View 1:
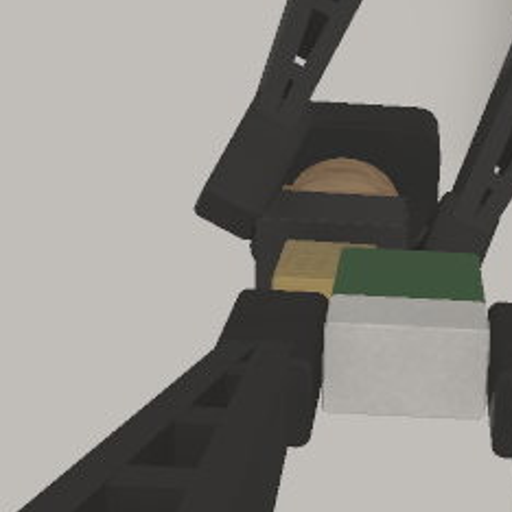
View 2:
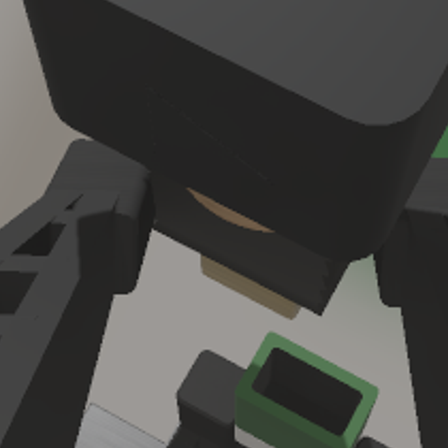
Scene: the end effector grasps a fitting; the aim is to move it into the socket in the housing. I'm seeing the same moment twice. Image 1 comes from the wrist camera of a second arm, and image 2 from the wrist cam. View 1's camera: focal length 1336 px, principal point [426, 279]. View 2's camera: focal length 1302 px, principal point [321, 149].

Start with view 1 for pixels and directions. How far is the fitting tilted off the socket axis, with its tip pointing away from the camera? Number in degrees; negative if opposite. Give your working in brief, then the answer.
Tip at [321, 300]
50 mm back along its center line: [342, 211]
If it were straight, that would be at [342, 211]
The difference has a component of 0.0 px away from the camera
At about 5.56 px/mm, that's 0.0 / 5.56 = 0.0 mm
Its tail end leans asin(0.0 / 50) = 0° that way
So: 0
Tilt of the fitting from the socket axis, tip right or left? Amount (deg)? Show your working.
Tip at [321, 300]
50 mm back along its center line: [342, 211]
If it were straight, that would be at [342, 211]
The difference has a component of 0.0 px left
At about 5.77 px/mm, that's 0.0 / 5.77 = 0.0 mm
Its tail end leans asin(0.0 / 50) = 0° that way
So: 0°
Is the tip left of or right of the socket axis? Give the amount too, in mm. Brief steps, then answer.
Tip at [321, 300], socket at [407, 289]
Gap along the axis ≈ 14.0 mm
Pushed straight in, it lands at [314, 334]
Its miss has a component of 86.8 px left
Scale that way ≈ 7.87 px/mm
Offset = 86.8 / 7.87 = 11.0 mm
So: left, 11.0 mm
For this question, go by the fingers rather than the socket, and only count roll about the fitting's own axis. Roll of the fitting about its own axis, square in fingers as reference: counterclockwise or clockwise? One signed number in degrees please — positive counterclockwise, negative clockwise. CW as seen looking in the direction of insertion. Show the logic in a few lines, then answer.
Across its tip, its midline runs from [274, 297] to [369, 303]
Square in the fingers, that would run from [279, 278] to [363, 322]
So it's rolled about 26° clockwise
So: -26
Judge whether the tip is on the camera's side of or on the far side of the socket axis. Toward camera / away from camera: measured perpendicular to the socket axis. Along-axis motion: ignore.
far side
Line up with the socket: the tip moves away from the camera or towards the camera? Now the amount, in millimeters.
towards, 7.7 mm
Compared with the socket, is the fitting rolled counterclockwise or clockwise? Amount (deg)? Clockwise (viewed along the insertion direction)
0°
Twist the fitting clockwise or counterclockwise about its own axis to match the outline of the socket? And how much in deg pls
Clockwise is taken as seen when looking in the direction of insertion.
0°
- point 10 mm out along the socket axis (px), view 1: [408, 266]
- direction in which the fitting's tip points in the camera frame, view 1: [0.00, 0.30, -0.96]
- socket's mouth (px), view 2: [307, 391]
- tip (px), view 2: [258, 277]
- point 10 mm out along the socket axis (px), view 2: [311, 372]
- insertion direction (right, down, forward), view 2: [-0.06, 0.42, 0.91]
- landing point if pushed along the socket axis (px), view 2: [256, 309]
